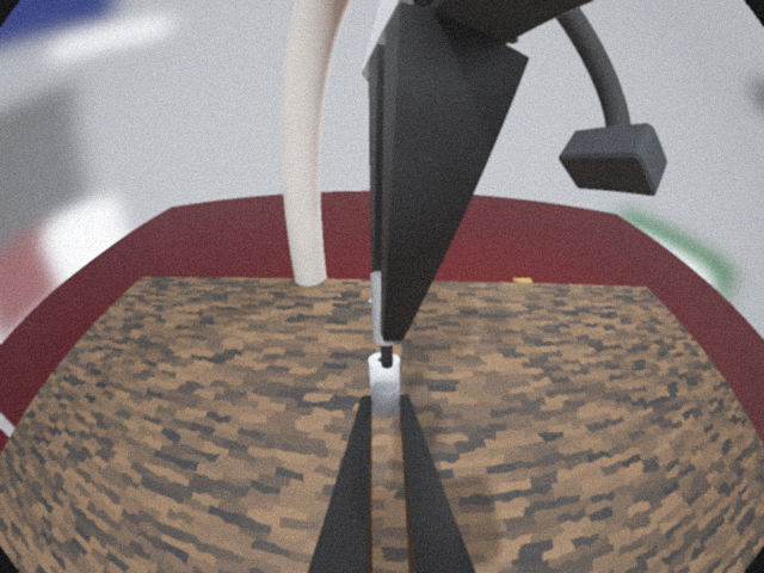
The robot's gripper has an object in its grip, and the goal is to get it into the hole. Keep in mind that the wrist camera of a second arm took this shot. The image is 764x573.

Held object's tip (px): (386, 365)
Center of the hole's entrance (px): (384, 359)
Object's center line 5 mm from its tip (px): (386, 352)
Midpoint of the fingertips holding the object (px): (386, 329)
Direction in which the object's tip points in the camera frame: [0.03, 0.96, 0.28]
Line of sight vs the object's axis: 58.0°
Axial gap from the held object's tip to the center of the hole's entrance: 0.6 mm
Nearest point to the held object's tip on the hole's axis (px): (384, 358)
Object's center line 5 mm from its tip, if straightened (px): (386, 352)
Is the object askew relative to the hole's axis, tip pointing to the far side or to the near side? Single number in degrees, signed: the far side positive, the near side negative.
0.0
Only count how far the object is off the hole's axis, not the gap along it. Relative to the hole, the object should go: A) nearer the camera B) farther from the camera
B
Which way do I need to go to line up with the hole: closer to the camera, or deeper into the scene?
Deeper into the scene.
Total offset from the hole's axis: 5.2 mm
